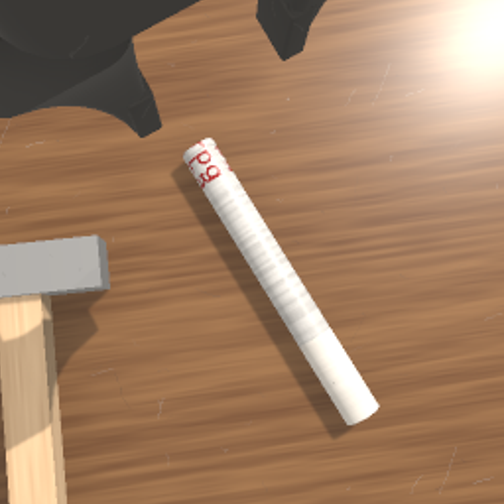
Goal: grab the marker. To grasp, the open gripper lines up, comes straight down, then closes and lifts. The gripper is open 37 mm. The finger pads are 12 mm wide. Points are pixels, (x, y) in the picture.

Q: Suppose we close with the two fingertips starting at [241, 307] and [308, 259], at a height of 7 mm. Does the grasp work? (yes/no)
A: yes
